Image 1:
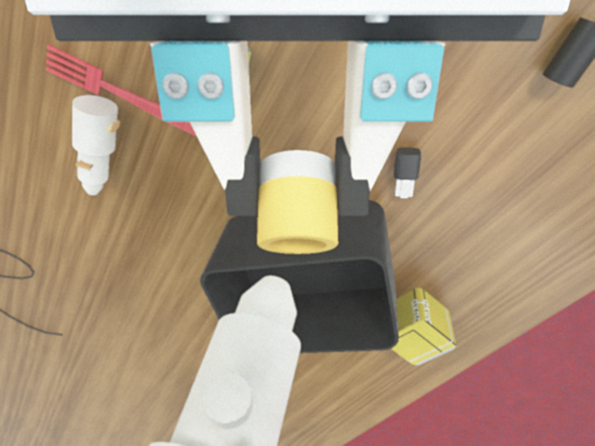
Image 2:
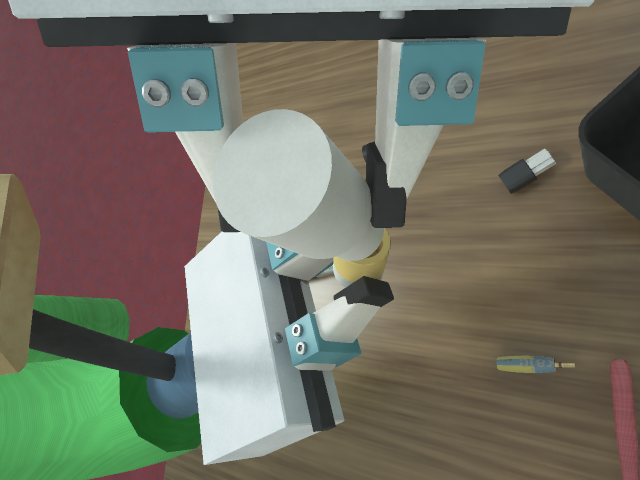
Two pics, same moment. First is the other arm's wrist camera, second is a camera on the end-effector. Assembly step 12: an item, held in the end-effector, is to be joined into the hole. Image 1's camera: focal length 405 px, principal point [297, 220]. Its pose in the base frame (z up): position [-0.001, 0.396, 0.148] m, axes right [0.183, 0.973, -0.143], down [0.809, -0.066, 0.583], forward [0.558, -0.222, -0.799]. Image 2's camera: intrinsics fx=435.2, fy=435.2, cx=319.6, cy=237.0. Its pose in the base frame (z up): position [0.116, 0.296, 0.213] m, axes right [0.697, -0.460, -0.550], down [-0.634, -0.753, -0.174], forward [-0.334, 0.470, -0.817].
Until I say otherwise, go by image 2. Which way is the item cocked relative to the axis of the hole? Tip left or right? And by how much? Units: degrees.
17.0° right
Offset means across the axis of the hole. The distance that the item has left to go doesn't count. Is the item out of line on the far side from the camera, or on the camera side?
On the camera side, 6 mm.
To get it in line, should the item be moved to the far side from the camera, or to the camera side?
To the far side from the camera, 6 mm.
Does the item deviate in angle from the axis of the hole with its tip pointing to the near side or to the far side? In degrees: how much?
23.8° to the far side
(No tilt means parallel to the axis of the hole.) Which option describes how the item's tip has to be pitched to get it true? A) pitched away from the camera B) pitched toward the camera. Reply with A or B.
B
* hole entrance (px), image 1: [297, 245]
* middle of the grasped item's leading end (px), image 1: [275, 284]
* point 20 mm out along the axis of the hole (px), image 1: [297, 317]
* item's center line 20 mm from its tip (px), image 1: [253, 353]
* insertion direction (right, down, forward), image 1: [0.00, -0.96, 0.28]
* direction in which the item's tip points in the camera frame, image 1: [0.23, -0.72, 0.66]
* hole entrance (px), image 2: [362, 240]
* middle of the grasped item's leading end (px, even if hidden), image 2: [365, 238]
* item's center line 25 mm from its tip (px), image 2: [344, 224]
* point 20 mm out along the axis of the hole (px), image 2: [367, 211]
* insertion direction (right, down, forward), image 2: [0.00, 0.53, 0.85]
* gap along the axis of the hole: 11 mm
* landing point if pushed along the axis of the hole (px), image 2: [363, 253]
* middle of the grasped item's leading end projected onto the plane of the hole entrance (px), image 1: [276, 244]
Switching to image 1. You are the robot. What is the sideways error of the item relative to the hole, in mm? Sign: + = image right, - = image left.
-6 mm
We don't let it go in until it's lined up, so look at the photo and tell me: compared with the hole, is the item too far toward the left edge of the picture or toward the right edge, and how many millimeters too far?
Toward the left edge, 6 mm
